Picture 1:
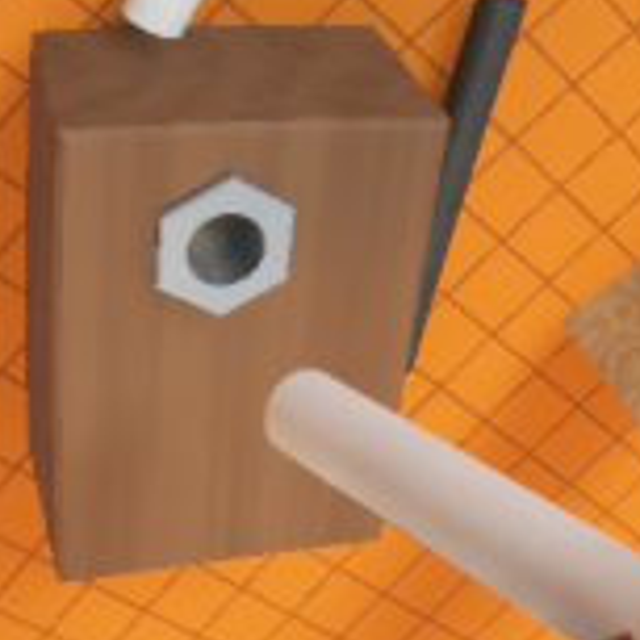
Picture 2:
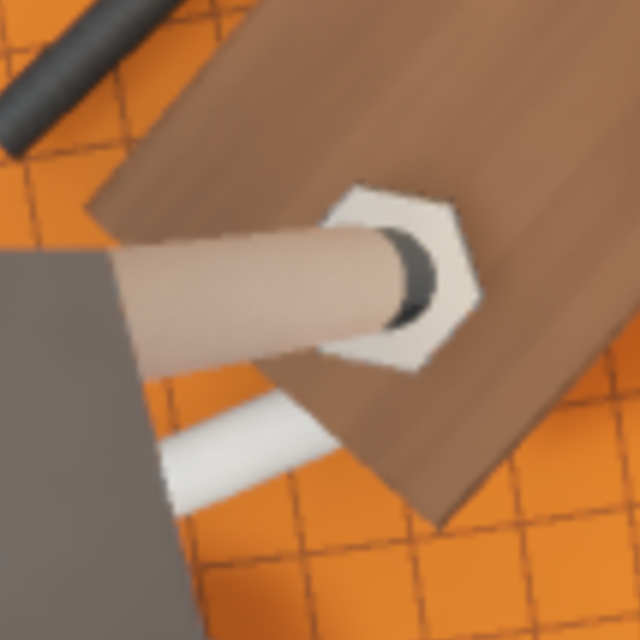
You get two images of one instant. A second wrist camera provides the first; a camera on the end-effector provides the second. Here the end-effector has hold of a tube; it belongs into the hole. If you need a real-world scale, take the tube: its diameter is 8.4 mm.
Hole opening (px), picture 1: x=226, y=250
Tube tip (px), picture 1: x=301, y=411
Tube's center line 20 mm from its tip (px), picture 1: x=421, y=484
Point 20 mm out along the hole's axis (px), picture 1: x=267, y=342
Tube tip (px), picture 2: x=353, y=280
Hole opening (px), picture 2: x=385, y=279
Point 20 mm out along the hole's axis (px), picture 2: x=360, y=302
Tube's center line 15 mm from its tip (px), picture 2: x=255, y=296
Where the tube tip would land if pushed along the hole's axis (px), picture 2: x=390, y=250
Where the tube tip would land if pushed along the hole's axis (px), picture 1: x=235, y=267

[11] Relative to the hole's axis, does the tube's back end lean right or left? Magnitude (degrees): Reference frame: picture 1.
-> Right, 19 degrees

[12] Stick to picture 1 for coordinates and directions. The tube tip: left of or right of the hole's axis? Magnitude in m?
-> 0.000 m

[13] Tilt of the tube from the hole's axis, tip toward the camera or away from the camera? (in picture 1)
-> Away

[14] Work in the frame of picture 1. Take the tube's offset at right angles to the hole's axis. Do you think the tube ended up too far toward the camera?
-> No

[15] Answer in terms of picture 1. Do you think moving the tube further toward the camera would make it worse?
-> No

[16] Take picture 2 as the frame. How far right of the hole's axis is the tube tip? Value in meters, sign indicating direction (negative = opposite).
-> 0.000
